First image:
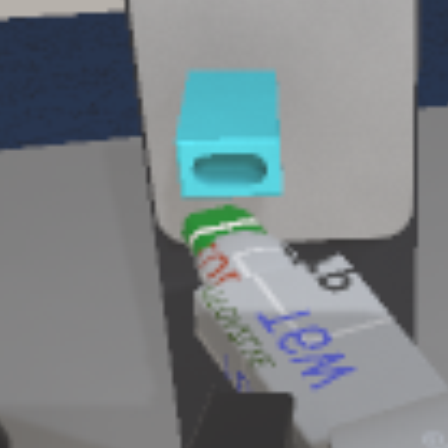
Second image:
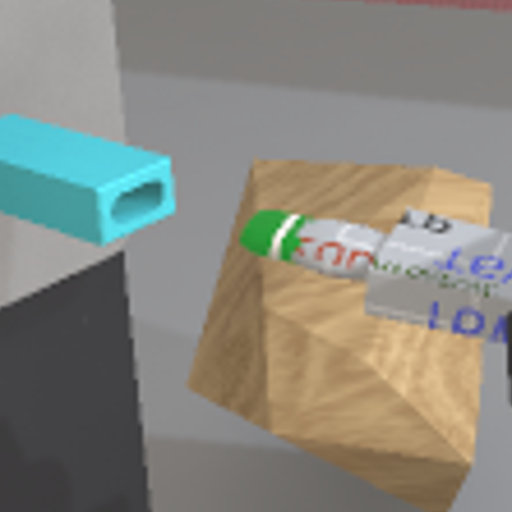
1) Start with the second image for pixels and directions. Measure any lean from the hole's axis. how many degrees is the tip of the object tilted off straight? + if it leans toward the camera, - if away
+24.4°
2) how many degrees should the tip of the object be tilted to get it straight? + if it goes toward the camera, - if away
-24.4°
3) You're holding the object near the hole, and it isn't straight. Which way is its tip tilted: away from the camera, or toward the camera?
toward
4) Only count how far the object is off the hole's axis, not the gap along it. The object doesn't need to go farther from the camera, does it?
Yes, it does.
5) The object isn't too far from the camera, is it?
No, it isn't.
